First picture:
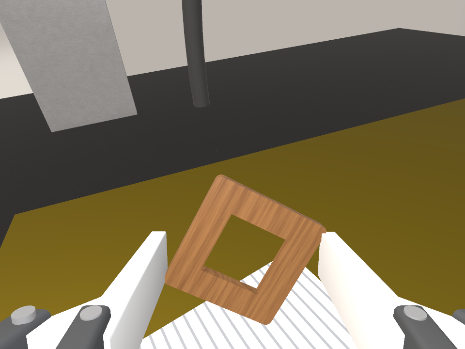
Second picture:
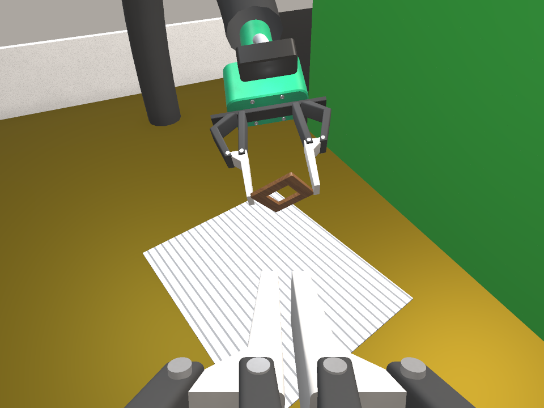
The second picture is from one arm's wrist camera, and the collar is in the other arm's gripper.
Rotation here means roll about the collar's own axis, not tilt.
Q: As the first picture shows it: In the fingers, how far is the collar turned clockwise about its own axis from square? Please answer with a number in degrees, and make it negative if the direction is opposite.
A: 28

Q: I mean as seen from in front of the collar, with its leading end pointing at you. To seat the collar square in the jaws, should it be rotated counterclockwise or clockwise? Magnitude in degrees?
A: clockwise, 28°

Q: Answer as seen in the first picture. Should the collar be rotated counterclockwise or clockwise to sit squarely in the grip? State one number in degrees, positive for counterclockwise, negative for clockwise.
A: 28

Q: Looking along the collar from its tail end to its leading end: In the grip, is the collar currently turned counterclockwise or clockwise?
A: clockwise
